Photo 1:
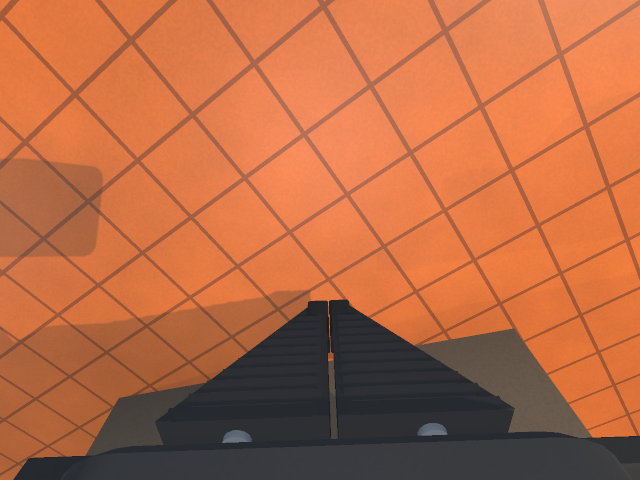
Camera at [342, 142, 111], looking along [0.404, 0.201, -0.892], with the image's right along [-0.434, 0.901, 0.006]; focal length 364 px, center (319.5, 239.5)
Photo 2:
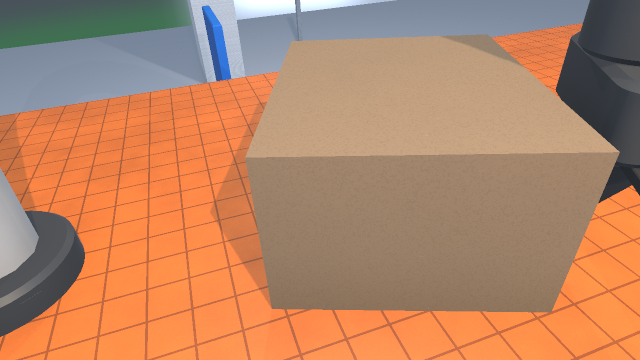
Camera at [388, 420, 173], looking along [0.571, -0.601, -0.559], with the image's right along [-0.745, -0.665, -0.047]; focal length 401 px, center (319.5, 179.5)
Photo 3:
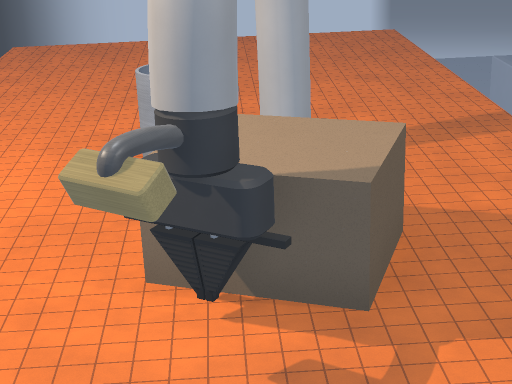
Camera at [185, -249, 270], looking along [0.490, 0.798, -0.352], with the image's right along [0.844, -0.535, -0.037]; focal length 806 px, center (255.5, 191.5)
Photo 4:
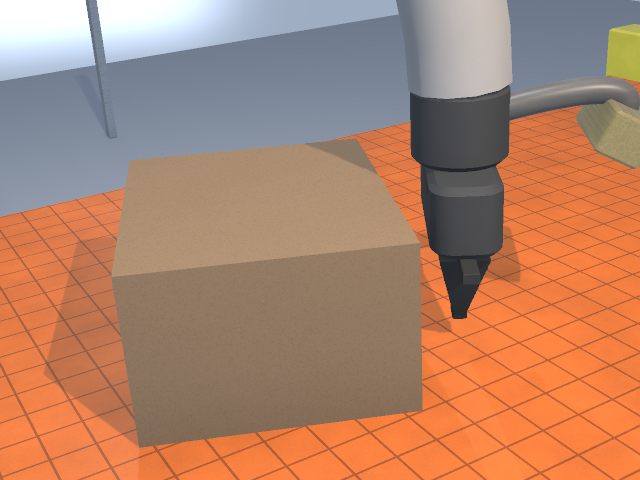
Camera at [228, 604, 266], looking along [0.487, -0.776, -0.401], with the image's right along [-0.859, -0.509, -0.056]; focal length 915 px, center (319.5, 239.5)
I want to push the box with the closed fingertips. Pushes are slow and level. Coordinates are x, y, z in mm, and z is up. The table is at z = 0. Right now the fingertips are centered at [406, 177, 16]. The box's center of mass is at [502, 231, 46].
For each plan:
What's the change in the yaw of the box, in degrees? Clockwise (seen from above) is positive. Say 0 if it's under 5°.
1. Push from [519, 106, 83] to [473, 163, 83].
20
